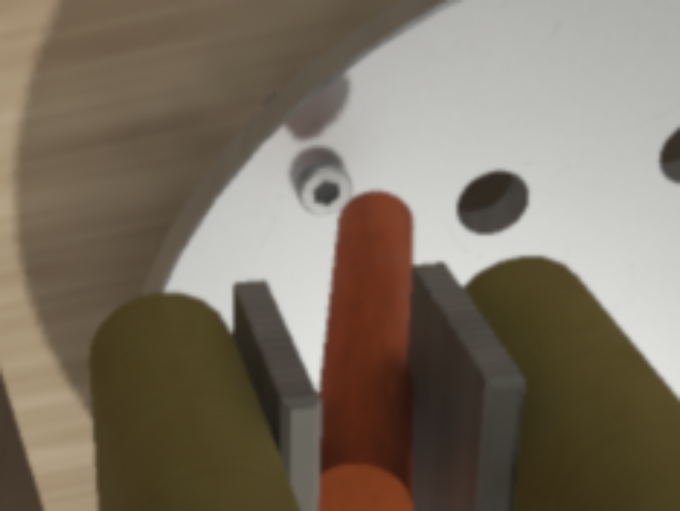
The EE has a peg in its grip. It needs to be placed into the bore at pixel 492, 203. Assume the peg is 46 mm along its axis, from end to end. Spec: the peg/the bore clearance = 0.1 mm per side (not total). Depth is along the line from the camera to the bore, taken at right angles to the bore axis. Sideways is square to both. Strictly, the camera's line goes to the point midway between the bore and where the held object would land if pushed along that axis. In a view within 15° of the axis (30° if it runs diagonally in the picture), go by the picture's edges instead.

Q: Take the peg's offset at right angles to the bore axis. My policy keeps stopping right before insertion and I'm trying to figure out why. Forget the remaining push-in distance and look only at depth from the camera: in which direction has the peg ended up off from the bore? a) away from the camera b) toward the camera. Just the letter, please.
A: b
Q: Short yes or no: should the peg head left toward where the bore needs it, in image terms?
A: No
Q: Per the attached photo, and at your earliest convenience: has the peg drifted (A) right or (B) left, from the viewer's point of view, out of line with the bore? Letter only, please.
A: B
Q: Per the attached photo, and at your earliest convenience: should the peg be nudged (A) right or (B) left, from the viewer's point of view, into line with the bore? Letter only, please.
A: A
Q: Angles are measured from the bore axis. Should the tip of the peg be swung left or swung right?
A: It should be swung left.
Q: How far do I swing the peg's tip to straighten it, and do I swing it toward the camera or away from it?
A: 14°, toward the camera
